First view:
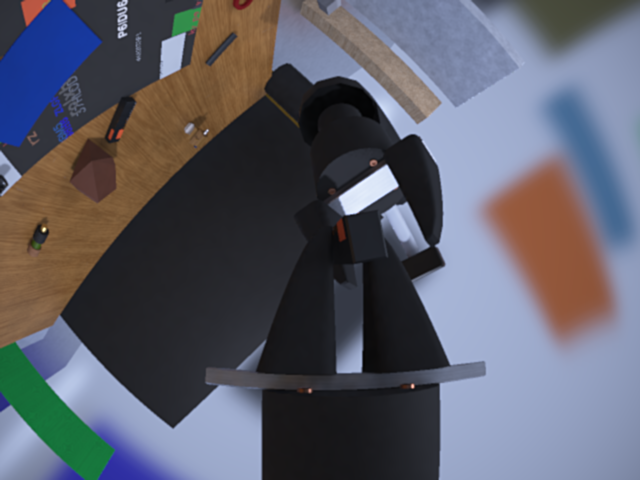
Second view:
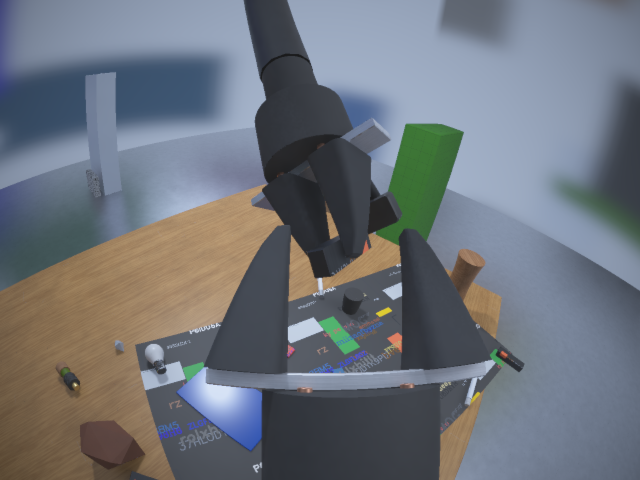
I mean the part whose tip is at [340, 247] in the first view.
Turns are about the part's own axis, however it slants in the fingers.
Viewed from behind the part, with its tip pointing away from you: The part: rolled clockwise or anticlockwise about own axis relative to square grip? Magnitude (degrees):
anticlockwise, 12°
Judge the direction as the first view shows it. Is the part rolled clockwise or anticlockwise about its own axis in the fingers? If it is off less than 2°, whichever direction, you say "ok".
anticlockwise
